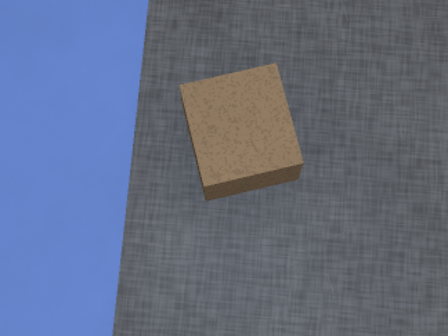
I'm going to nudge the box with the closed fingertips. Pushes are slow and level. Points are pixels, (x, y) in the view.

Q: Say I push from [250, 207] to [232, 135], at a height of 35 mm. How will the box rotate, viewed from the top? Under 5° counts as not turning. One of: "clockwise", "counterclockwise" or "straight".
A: clockwise
